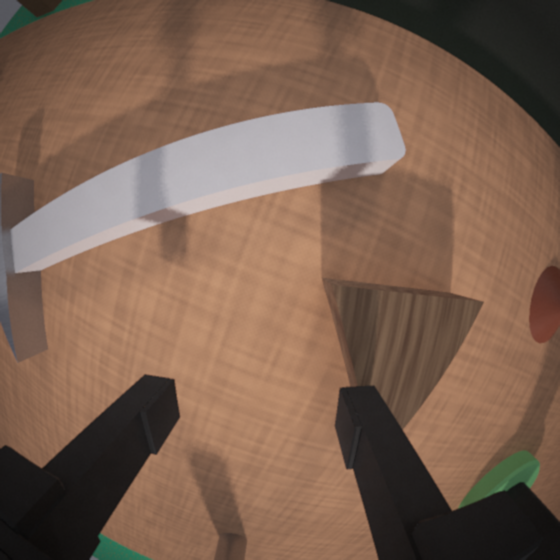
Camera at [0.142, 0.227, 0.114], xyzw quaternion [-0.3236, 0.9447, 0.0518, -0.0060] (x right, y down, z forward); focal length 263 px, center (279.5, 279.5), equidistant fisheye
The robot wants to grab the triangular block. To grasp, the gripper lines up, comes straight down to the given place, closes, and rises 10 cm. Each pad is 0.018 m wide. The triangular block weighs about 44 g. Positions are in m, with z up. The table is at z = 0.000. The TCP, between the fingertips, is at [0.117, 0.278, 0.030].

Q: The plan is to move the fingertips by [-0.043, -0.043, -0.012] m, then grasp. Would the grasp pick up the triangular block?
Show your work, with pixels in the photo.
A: Open fingertips: [331, 372] and [455, 363]
Their height above the table: 0.018 m
Way in: clear.
The fingers overlap it by 0.009 m from their tips.
Width at the pads: 0.046 m
Once gripped, the pads press on it about 25° from head-on.
Weight: about 44 g
Center of mass: [393, 350], 0.007 m horizontally from the middle of where it's gripped
The pads can hold that.
Answer: Yes

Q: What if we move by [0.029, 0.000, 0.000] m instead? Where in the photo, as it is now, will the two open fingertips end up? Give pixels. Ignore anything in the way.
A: [122, 352] and [275, 366]

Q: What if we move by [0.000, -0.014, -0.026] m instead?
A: [213, 352] and [347, 356]

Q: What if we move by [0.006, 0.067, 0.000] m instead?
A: [117, 460] and [227, 485]

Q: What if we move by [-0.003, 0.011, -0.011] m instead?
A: [180, 405] and [318, 414]

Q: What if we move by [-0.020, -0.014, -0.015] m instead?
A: [244, 387] and [384, 386]

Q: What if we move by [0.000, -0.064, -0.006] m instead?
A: [278, 266] and [436, 271]
